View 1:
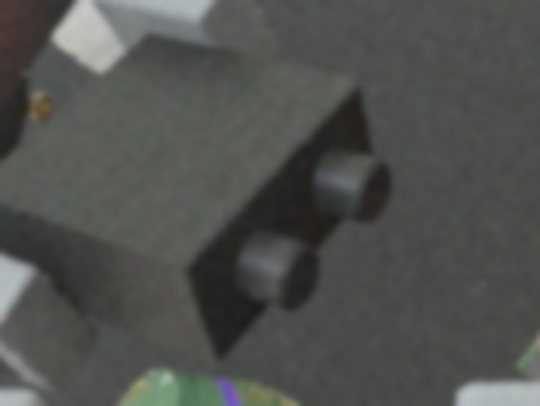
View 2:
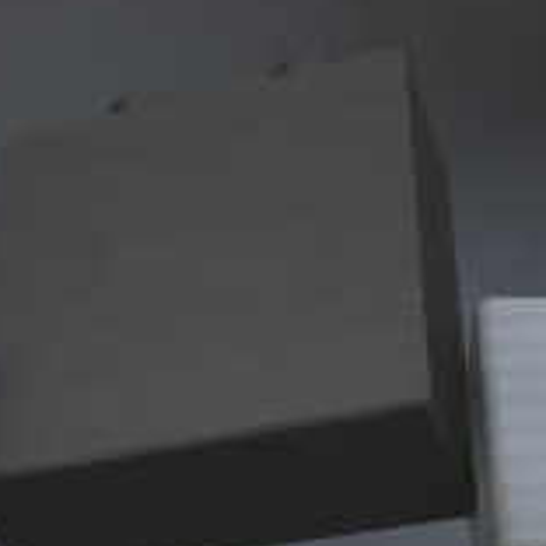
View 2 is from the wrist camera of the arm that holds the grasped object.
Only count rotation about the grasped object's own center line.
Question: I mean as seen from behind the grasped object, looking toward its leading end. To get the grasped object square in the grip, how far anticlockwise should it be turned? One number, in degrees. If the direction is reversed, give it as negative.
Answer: -16

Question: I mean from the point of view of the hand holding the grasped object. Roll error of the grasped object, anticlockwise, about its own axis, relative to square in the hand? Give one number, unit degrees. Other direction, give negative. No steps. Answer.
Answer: +16
